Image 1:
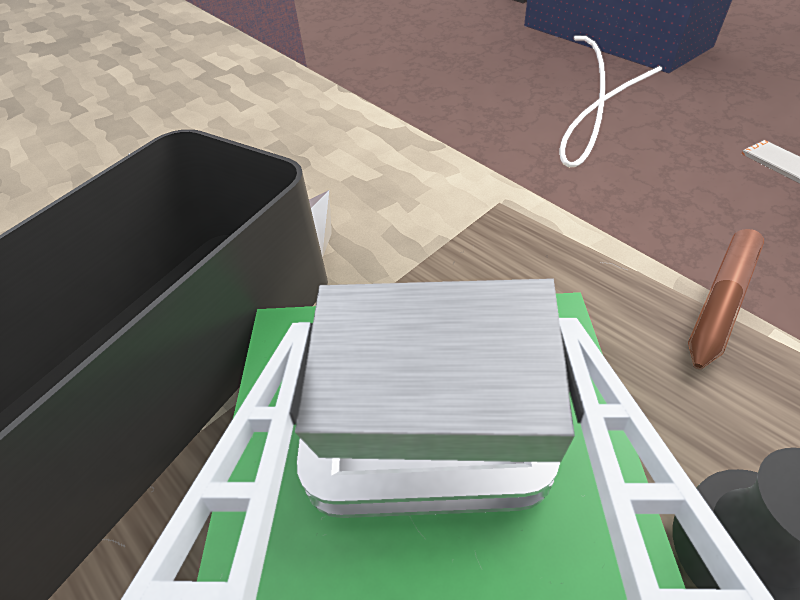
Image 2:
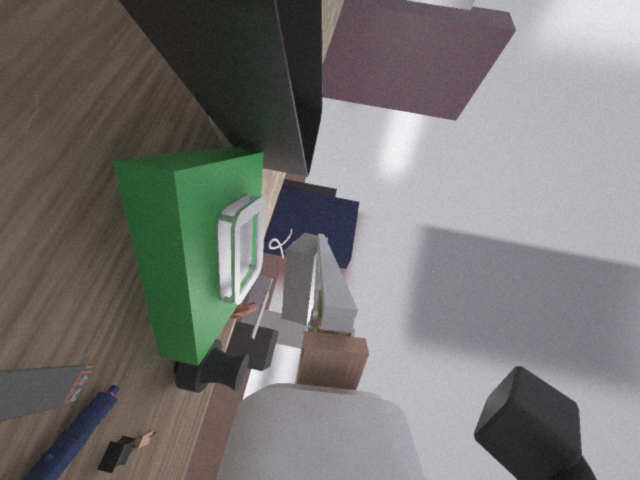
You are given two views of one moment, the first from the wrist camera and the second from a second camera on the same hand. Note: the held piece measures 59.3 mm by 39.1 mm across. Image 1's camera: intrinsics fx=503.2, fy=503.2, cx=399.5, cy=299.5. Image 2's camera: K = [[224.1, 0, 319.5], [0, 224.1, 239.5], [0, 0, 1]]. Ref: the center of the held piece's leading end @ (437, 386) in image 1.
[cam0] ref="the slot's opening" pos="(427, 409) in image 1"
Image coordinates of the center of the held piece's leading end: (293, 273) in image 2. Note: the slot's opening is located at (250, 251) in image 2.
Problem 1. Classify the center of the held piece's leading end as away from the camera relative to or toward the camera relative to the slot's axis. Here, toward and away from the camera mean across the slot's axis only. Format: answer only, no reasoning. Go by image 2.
toward
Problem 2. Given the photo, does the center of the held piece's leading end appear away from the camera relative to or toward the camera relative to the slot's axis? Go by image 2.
toward
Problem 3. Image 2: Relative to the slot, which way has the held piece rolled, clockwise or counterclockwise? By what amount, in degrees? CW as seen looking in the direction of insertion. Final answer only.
5 degrees clockwise
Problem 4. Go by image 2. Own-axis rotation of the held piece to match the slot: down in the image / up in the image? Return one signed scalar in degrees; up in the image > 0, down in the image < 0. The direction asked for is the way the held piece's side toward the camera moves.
-5
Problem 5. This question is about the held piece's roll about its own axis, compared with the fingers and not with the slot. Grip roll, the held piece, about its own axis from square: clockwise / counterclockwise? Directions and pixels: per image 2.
clockwise
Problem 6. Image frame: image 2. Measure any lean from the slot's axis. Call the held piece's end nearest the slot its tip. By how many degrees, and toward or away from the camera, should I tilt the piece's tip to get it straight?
10 degrees, toward the camera.
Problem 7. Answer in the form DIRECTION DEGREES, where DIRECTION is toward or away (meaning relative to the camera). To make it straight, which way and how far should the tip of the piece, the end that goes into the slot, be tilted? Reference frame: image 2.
toward 10
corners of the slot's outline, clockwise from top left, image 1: (344, 365), (504, 358), (524, 461), (337, 469)
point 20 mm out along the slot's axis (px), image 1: (426, 378)
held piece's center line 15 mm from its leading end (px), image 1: (433, 361)
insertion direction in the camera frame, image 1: [0.06, 0.67, 0.74]
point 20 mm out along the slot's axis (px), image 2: (272, 255)
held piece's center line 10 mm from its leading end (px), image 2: (304, 276)
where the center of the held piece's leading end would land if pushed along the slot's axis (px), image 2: (242, 263)
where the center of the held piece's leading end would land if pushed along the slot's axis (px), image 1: (437, 455)
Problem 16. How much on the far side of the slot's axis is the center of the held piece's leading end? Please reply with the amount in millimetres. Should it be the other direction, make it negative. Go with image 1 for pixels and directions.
-17.0
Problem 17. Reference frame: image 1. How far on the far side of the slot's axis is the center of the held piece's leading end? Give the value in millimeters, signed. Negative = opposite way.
-17.0
